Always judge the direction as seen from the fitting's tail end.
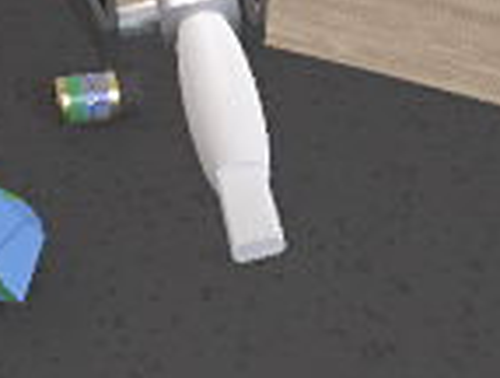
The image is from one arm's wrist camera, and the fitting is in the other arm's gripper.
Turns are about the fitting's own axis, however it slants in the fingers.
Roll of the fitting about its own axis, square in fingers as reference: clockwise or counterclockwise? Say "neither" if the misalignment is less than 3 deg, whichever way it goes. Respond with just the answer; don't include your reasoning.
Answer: clockwise
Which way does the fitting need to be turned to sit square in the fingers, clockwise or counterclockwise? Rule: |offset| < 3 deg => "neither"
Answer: counterclockwise
